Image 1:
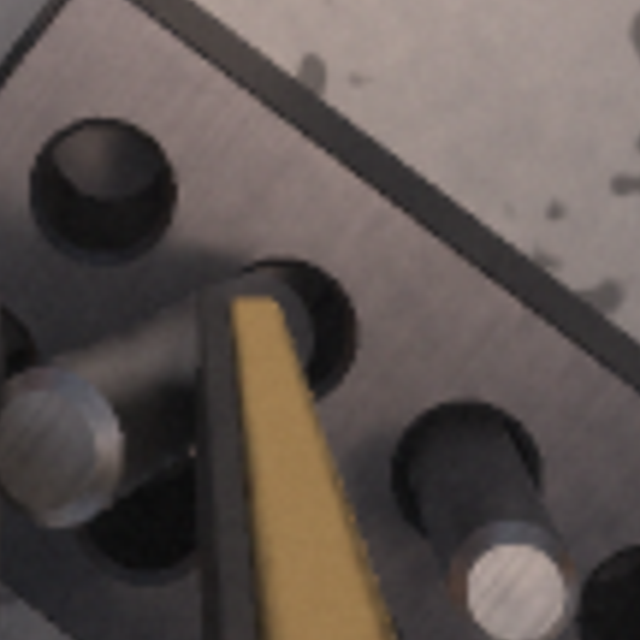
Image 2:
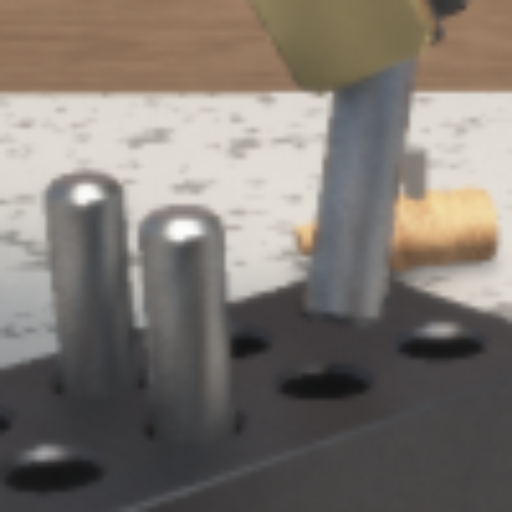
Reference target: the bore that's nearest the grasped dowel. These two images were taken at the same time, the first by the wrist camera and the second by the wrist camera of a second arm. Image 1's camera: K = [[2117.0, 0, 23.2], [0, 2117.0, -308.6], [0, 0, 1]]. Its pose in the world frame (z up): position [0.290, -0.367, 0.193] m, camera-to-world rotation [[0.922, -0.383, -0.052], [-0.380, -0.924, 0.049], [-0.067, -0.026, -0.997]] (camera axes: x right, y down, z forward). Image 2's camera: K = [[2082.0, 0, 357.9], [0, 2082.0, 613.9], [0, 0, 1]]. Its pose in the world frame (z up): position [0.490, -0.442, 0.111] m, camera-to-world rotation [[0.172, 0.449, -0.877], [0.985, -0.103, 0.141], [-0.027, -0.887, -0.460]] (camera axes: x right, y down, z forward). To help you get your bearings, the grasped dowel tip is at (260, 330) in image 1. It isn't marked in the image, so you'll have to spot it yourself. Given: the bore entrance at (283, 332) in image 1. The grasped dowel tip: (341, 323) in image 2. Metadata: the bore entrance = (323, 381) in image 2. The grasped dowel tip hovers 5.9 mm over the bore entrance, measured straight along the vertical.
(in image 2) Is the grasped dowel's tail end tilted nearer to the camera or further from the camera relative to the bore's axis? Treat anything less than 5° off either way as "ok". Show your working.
If it were straight, the grasped dowel would be seen about 71° from end-on
It's seen about 88° from end-on
Its tail end leans 88 - 71 = 17° further from the camera, so its tip points nearer to the camera
Answer: Further
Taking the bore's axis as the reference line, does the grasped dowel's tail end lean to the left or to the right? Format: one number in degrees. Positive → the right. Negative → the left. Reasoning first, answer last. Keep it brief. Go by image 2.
Tip at (341, 323)
20 mm back along its center line: (367, 133)
If it were straight, that would be at (335, 137)
The difference has a component of 32.9 px to the right
At about 9.63 px/mm, that's 32.9 / 9.63 = 3.4 mm
Its tail end leans asin(3.4 / 20) = 10° that way, so its tip points to the left
Answer: 10
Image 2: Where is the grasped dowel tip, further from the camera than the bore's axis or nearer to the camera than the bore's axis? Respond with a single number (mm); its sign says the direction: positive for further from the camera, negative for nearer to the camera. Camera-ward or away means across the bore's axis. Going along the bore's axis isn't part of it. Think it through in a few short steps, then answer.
Image 2: tip at (341, 323), bore at (323, 381)
Image 1: tip at (260, 330), bore at (283, 332)
Let g be the gap along the axis, d the offset away from image 2's camera, and s the offset to the right in image 2
s ≈ 2.1 mm
In image 2 it looks 6.1 mm out along the axis: 0.93 g + 0.36 d = 6.1
In image 1 it looks -1.6 mm across the axis (right is positive): -1.0 d - 0.04 s = -1.6
Solving: g = 6.0 mm, d = 1.5 mm
Answer: 1.5
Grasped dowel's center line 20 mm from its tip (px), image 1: (172, 379)
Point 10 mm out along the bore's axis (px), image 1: (291, 371)
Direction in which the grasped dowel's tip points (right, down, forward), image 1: [0.38, 0.12, 0.92]
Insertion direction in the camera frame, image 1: [0.07, 0.03, 1.00]
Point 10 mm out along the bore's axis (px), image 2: (319, 291)
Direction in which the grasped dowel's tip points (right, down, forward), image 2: [-0.14, 0.97, 0.18]
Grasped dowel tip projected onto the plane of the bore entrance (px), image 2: (342, 375)
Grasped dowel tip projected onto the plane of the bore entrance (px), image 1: (256, 309)
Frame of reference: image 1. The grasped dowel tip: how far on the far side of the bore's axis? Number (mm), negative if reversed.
-2.0
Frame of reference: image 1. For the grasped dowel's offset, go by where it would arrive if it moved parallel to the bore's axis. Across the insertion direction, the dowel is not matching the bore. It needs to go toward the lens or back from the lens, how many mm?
Back from the lens, 2.0 mm.
